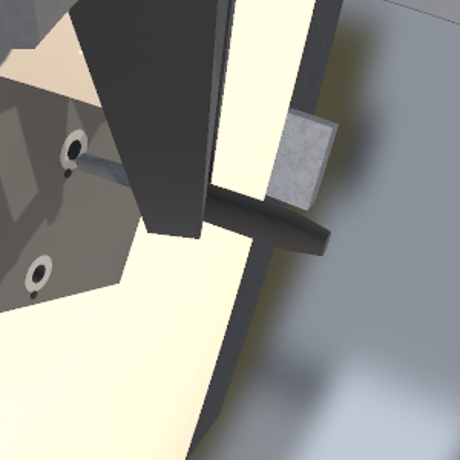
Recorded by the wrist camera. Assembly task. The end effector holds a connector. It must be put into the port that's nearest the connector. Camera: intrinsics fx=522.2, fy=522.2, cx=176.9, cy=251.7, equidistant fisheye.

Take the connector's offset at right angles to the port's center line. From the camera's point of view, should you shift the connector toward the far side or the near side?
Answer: The near side
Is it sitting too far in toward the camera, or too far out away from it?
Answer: Too far out away from it
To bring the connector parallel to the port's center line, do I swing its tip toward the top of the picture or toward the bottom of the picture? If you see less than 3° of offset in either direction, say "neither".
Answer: neither
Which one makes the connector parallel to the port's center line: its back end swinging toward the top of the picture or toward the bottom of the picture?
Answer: down
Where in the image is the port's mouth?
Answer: (74, 150)
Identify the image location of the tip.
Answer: (80, 161)
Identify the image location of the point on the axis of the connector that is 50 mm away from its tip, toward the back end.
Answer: (310, 238)
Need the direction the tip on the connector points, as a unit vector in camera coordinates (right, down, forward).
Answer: [-0.87, -0.33, 0.35]
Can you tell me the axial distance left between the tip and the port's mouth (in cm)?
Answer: 0.15 cm
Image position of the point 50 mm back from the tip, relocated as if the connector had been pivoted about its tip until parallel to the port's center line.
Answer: (306, 249)
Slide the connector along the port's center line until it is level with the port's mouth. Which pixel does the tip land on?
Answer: (75, 159)
